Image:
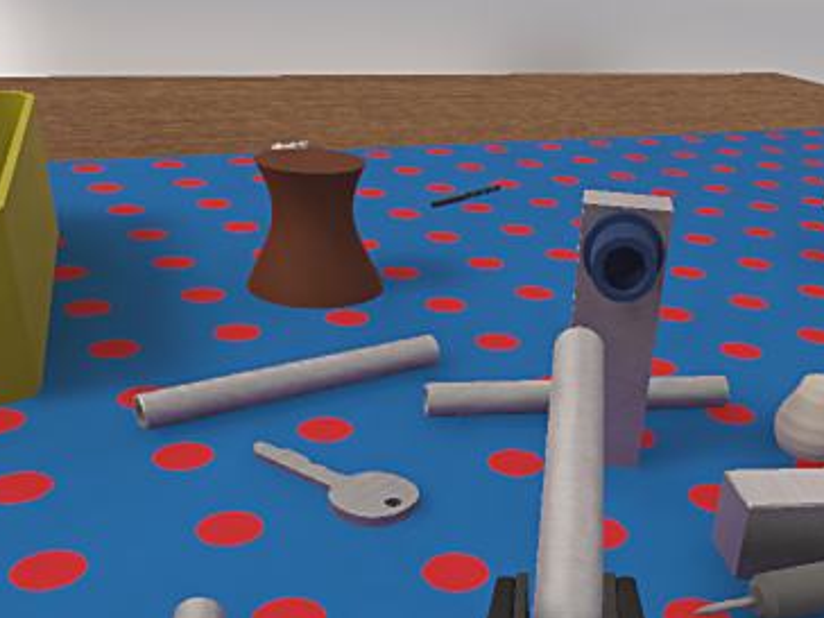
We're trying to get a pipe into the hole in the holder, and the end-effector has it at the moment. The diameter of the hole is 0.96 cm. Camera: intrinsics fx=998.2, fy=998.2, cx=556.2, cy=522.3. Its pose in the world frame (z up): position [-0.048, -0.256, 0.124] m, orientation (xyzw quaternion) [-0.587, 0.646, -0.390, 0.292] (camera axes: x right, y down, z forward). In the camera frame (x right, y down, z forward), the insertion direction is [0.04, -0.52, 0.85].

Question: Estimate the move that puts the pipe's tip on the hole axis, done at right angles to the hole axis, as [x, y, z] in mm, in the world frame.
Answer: [-1.6, -8.9, 2.8]

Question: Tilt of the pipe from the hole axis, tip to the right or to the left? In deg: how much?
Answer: 0°

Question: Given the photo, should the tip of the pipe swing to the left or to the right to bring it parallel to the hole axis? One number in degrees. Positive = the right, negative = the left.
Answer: 0

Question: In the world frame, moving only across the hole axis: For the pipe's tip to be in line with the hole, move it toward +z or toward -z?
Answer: +z

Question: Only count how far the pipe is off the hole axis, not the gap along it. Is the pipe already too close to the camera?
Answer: No

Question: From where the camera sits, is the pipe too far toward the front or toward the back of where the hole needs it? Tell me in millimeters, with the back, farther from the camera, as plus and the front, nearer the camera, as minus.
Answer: +1.7 mm

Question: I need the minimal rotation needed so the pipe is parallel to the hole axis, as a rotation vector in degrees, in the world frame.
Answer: [1, 8, -1]

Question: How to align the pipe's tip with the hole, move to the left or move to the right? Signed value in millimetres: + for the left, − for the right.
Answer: -9.3

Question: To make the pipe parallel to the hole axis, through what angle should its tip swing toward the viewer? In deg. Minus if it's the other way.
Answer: -8

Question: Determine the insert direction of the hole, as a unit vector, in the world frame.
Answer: [0.98, -0.18, 0.00]

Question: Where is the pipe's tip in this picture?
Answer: [578, 349]

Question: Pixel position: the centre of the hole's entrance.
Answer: [624, 270]

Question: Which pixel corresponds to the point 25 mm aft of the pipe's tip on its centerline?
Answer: [575, 424]

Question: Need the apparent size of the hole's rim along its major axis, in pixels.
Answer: 44 px

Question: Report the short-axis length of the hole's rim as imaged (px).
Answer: 42 px

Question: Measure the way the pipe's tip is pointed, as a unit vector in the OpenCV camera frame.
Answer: [0.04, -0.63, 0.77]

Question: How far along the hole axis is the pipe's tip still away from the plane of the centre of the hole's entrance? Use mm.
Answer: 41.8 mm

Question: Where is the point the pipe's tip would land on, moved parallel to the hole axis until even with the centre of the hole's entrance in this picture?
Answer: [582, 278]
